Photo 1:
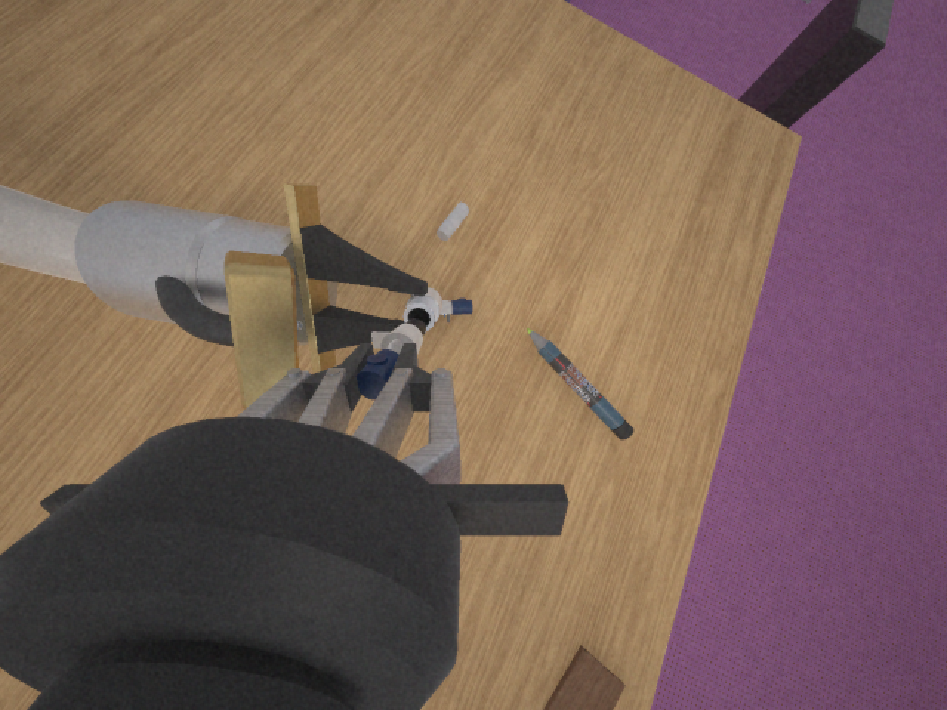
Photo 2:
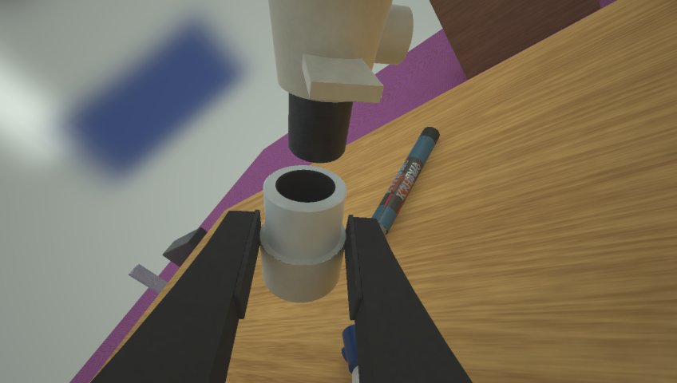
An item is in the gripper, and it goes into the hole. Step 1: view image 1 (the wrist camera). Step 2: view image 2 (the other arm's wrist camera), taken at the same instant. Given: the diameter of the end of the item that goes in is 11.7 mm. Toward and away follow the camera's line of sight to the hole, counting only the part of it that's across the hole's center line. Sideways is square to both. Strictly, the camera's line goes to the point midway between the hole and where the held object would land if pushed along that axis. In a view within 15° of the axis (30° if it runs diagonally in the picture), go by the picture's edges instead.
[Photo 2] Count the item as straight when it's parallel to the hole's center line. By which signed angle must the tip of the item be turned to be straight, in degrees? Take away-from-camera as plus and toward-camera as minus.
-6.6°

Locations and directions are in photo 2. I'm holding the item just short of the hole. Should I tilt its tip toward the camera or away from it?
Toward the camera.

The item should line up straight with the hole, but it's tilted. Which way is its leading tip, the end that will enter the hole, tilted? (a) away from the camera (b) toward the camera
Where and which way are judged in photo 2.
a

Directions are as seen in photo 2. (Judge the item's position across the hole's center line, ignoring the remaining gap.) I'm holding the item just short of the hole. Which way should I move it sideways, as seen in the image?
Left.
